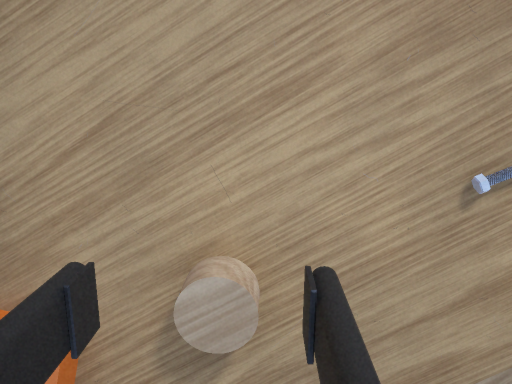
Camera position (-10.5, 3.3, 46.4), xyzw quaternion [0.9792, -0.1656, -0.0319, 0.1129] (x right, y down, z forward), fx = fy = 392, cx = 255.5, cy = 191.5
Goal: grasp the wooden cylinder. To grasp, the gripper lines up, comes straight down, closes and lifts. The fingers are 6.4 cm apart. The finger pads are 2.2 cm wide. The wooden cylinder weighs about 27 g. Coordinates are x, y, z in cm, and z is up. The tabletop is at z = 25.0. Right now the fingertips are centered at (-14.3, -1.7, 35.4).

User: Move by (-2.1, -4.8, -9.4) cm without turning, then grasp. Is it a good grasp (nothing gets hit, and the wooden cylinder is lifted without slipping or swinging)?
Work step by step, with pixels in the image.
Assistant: Open fingertips: (167, 298) and (278, 300)
Their height above the table: 1.0 cm
Way in: clear.
The fingers overlap it by 1.8 cm from their tips.
Width at the pads: 4.4 cm
Once gripped, the pads press on it head-on.
Weight: about 27 g
Center of mass: (219, 302), 0.0 cm horizontally from the middle of where it's gripped
The pads can hold that.
Answer: Yes

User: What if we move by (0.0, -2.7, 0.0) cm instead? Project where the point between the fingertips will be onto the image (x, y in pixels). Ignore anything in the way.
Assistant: (230, 369)

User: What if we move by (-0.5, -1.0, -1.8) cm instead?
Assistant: (204, 299)
